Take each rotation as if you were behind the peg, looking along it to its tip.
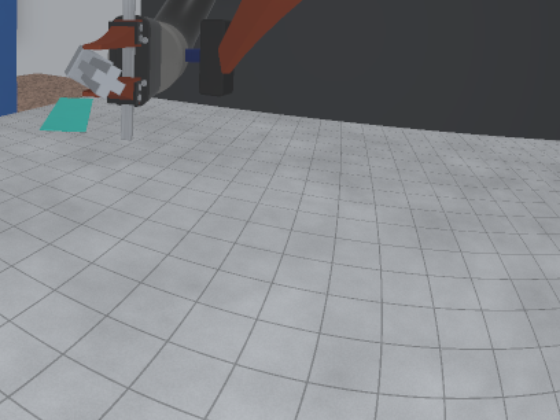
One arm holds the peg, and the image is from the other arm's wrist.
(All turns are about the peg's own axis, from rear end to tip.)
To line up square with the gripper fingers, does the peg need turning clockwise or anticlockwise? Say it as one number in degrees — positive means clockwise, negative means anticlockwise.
29
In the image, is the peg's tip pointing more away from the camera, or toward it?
Toward
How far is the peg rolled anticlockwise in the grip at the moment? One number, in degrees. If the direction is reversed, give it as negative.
29
